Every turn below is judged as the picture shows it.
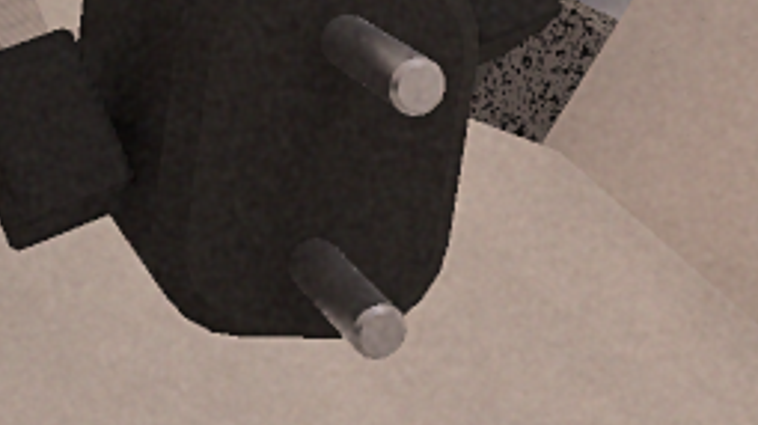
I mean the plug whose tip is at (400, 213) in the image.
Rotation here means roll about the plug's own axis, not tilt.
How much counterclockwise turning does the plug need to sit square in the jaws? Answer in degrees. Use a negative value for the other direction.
+24.5
